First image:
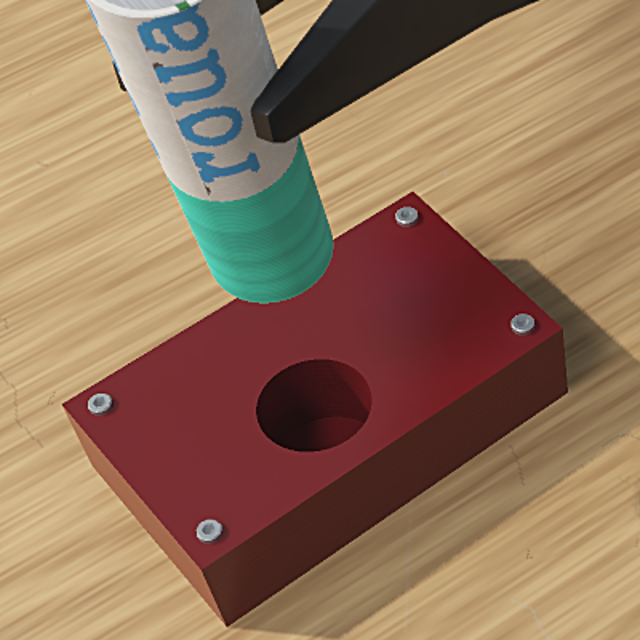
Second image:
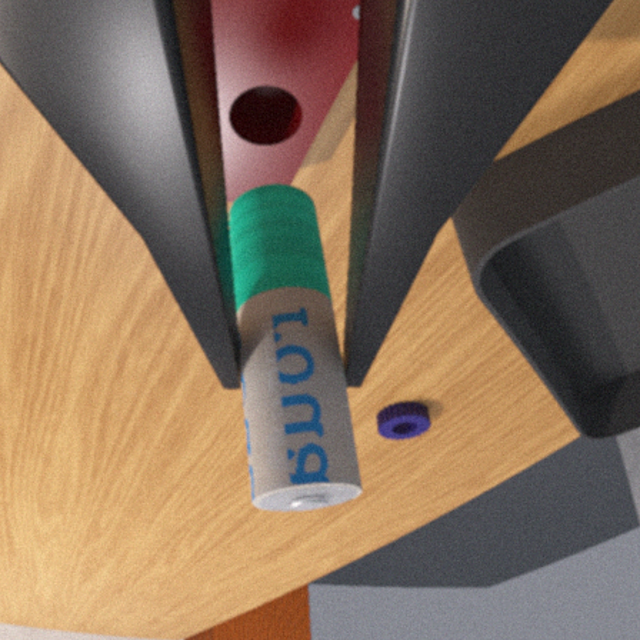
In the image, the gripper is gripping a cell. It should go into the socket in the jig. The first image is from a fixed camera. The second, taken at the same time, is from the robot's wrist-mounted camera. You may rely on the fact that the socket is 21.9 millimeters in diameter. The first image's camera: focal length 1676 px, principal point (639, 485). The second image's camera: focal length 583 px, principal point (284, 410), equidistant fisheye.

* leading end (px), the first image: (271, 250)
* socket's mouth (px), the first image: (314, 404)
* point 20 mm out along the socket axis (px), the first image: (294, 338)
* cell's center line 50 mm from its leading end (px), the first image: (193, 53)
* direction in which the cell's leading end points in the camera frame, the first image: [0.02, 0.42, 0.91]
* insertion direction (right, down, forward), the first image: [0.01, 0.56, 0.83]
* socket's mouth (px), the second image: (265, 116)
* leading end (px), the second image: (272, 212)
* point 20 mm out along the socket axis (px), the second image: (266, 154)
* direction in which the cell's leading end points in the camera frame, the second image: [-0.11, -0.93, 0.36]
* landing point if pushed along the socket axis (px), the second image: (268, 117)
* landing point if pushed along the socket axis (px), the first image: (317, 407)
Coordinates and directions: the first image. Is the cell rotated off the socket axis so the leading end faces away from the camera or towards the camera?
away
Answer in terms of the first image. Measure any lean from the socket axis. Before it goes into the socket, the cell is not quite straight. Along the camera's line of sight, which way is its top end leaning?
Toward the camera
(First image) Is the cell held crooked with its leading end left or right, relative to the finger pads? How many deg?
left, 6°
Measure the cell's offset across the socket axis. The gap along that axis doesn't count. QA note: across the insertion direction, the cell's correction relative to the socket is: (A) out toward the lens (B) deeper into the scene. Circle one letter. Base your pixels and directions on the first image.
B
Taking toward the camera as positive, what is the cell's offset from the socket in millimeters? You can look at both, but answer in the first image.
1 mm
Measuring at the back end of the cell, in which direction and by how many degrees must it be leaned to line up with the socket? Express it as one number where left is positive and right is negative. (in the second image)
+4°
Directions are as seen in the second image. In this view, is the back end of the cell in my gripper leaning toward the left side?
No
